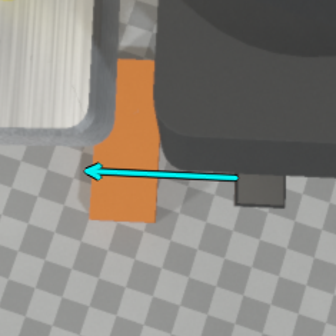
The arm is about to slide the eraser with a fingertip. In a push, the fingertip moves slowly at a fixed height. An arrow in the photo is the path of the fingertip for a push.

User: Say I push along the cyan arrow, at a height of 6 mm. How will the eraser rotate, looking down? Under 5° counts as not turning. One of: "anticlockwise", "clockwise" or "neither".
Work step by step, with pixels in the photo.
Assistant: The push goes from (235, 178) to (87, 171).
In the photo, it goes mostly left.
The center of mass is at (127, 140).
The push's line passes below the center of mass.
Pushing left, below the center of mass, turns it clockwise.
Answer: clockwise
